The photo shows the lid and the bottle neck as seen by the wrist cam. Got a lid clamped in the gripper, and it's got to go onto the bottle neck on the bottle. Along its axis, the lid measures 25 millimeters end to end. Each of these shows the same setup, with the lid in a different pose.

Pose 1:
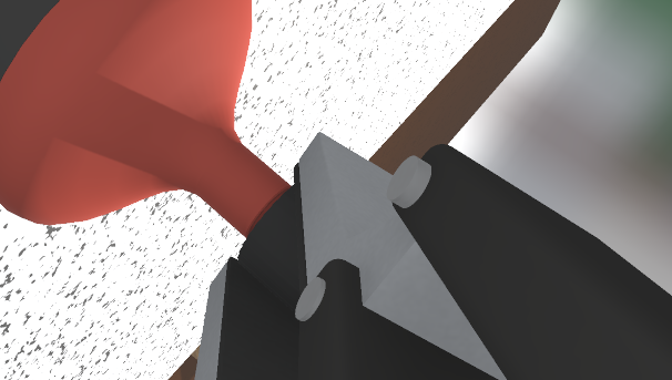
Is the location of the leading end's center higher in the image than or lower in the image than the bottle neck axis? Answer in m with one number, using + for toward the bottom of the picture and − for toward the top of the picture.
0.0000

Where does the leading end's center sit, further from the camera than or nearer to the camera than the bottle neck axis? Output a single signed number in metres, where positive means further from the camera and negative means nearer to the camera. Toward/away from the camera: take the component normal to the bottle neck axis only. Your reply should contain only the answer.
0.0000
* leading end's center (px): (276, 219)
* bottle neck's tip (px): (270, 213)

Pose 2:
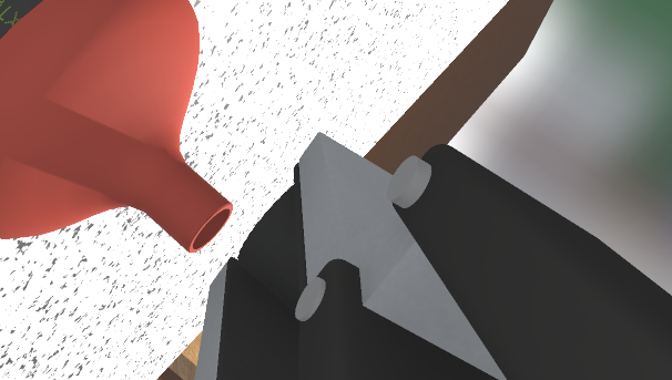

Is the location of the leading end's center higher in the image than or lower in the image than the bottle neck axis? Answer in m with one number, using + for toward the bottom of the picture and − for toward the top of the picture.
-0.0080

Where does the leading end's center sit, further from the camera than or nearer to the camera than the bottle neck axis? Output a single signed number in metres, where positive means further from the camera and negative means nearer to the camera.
-0.0068
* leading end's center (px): (276, 219)
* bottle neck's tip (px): (211, 229)
